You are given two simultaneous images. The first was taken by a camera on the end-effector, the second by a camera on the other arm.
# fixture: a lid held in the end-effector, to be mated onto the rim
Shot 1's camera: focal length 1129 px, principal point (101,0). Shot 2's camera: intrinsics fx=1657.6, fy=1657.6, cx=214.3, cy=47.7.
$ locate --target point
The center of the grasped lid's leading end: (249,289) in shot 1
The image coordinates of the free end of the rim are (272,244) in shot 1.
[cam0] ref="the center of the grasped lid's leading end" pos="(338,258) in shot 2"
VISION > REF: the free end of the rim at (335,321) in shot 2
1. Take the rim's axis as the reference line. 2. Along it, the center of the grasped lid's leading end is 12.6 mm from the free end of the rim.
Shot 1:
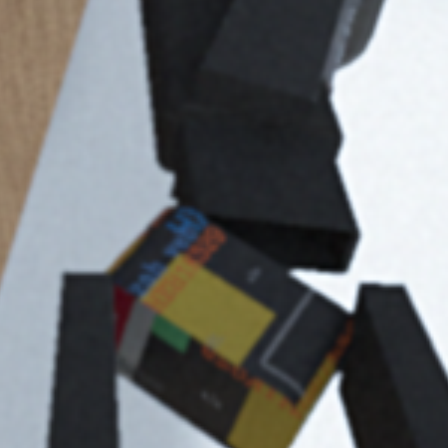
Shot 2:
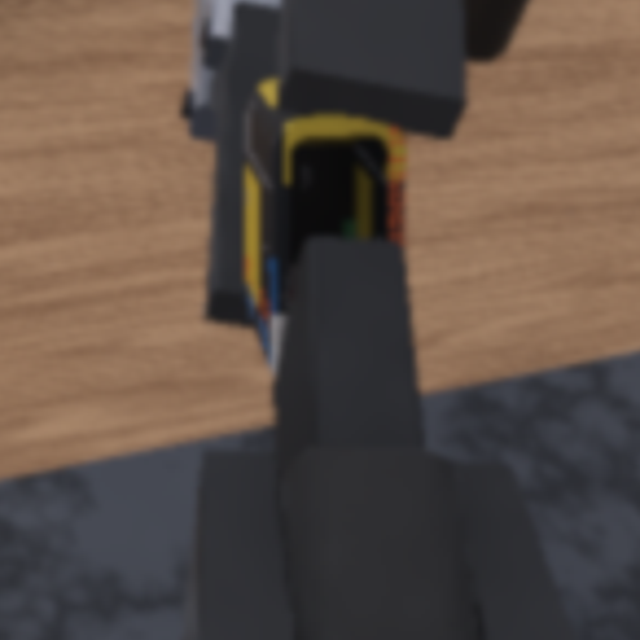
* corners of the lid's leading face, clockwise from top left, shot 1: (168,193), (367,317), (331,386), (144,263)
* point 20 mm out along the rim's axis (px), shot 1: (295,343)
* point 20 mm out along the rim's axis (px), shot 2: (325,169)
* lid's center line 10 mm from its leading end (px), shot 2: (321,230)
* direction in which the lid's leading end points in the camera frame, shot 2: [0.12, 0.20, -0.97]
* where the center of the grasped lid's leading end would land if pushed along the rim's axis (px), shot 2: (345,356)
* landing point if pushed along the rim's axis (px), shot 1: (237,229)

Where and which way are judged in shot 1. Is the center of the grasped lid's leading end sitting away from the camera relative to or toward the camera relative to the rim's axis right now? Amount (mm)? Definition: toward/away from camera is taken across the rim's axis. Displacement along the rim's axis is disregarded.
4.1 mm toward

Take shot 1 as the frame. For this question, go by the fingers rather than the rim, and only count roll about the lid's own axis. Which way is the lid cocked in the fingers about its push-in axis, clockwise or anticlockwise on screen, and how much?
clockwise, 9.9°

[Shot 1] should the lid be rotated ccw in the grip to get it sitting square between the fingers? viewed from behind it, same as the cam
yes

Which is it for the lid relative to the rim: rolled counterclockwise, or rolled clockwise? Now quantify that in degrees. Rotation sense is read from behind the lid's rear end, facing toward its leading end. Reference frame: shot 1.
4.2° clockwise

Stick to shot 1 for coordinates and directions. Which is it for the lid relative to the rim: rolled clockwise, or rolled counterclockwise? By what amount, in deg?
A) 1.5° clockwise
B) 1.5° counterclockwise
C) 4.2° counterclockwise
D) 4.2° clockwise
D

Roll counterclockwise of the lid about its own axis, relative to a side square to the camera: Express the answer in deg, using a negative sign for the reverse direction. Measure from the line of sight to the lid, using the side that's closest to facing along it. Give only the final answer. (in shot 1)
10.0

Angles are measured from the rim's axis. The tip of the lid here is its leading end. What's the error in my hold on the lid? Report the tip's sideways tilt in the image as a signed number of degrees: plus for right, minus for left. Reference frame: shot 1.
32.7°

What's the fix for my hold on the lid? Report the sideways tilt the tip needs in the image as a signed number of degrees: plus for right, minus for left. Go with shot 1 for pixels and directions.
-32.7°

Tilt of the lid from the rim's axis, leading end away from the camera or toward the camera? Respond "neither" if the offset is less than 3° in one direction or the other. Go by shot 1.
away

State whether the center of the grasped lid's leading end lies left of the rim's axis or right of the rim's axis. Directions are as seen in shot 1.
left
